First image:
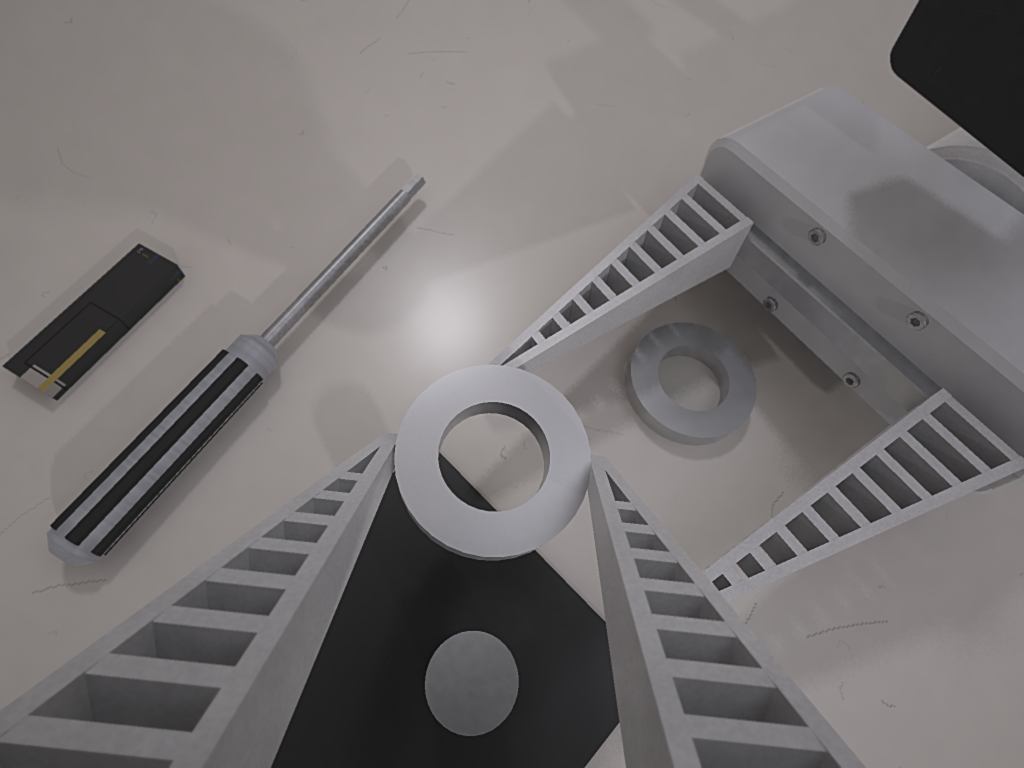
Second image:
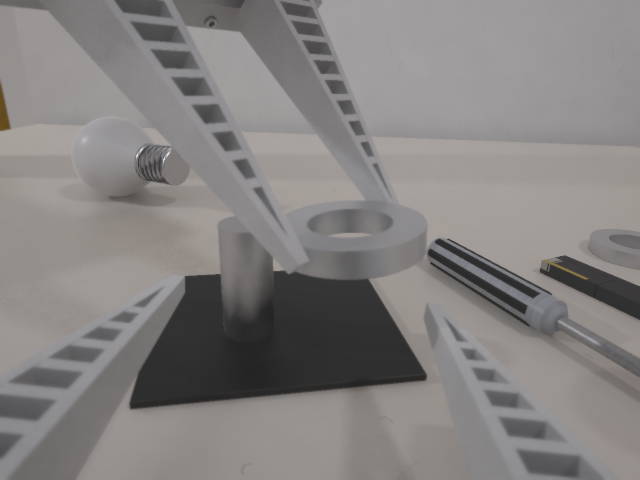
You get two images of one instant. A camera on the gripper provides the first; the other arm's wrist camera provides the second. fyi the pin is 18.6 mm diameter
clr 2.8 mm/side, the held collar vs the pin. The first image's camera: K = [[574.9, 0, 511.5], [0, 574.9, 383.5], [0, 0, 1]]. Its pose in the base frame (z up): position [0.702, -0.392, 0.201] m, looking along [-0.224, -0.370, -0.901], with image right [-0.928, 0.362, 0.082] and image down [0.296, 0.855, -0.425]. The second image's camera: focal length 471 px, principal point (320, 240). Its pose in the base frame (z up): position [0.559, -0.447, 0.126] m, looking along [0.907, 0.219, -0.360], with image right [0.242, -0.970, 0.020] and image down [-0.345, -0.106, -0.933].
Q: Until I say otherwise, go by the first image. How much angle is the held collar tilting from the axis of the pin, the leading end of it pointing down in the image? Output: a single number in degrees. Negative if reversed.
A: -3.2
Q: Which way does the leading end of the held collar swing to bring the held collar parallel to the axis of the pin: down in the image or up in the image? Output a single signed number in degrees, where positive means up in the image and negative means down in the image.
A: -3.2
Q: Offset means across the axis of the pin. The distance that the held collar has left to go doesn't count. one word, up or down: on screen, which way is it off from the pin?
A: up
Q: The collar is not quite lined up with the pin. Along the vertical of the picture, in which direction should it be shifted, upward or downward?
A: Downward
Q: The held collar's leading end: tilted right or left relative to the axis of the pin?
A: Left
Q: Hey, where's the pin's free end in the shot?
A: (472, 681)
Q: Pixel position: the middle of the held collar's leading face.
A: (491, 463)
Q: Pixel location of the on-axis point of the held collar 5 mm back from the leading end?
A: (493, 458)
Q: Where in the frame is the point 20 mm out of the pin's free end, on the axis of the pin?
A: (474, 686)
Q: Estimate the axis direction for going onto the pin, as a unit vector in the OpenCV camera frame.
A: [-0.08, 0.43, 0.90]
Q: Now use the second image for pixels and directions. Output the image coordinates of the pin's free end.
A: (245, 223)
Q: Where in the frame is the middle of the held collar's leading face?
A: (350, 247)
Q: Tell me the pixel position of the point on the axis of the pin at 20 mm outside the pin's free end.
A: (243, 165)
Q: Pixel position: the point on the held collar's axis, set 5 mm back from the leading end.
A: (350, 231)
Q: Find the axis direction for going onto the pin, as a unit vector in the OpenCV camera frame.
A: [-0.02, 0.93, 0.36]
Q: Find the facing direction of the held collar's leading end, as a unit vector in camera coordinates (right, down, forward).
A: [0.05, 0.93, 0.36]
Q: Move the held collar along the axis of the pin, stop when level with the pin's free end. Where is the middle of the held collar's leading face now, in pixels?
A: (350, 257)
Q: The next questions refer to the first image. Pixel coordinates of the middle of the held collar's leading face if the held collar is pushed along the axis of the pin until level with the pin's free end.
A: (490, 467)
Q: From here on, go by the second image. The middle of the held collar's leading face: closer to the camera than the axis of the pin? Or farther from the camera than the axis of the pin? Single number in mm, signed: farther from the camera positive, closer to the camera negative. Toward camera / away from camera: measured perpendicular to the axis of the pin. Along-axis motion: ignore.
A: -30
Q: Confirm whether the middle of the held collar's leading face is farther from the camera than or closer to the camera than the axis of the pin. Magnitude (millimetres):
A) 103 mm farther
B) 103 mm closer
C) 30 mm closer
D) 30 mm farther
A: C
